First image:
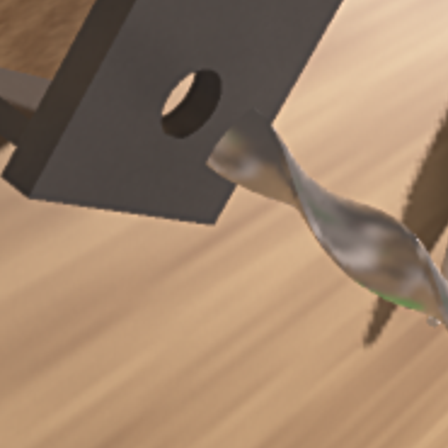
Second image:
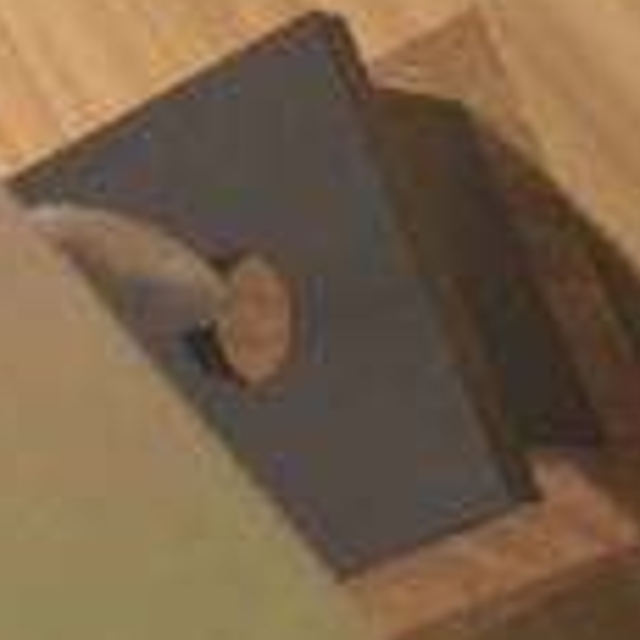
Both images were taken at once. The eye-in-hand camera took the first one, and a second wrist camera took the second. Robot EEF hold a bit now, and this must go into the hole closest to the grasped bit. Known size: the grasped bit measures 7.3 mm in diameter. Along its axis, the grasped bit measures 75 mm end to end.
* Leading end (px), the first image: [231, 136]
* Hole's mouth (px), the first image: [192, 104]
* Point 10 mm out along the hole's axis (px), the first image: [263, 158]
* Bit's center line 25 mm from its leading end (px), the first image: [425, 288]
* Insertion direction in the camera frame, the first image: [-0.76, -0.56, 0.32]
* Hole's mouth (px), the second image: [234, 318]
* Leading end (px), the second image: [185, 303]
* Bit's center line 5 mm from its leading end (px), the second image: [135, 287]
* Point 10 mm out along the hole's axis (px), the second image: [137, 314]
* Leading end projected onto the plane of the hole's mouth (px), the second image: [235, 305]
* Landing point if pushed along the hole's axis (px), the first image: [194, 108]
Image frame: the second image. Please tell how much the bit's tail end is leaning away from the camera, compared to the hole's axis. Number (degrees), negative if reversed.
0
